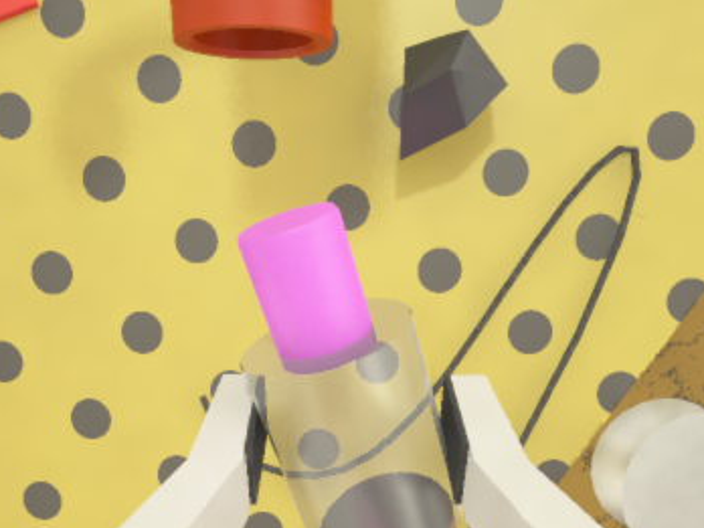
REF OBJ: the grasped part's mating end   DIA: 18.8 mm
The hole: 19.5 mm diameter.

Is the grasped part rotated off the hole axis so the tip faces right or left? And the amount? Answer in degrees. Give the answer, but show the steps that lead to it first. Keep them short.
Tip at (286, 220)
50 mm back along its center line: (363, 455)
If it were straight, that would be at (292, 484)
The difference has a component of 74.7 px right
At about 4.91 px/mm, that's 74.7 / 4.91 = 15.2 mm
Its back end leans asin(15.2 / 50) = 18° that way, so its tip points left
So: Left, 18°
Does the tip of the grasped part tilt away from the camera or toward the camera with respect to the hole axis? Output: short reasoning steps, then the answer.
If it were straight, the grasped part would be seen about 91° from end-on
It's seen about 100° from end-on
Its back end leans 100 - 91 = 9° away from the camera, so its tip points toward the camera
So: Toward
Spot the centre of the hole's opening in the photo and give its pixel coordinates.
(253, 44)
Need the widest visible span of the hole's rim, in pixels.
121 px
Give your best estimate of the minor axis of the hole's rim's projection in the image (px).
27 px
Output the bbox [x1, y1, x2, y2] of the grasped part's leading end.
[238, 202, 334, 240]
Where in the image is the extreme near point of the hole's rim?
(251, 29)
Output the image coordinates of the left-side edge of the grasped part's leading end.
(238, 236)
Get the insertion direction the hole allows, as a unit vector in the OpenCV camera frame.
[0.00, -0.95, -0.31]
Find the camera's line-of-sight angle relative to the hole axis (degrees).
79°
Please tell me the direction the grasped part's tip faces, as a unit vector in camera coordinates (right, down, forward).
[-0.29, -0.84, -0.46]
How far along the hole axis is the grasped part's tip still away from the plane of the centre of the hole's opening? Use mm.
27.4 mm
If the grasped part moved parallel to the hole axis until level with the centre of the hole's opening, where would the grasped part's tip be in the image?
(282, 44)
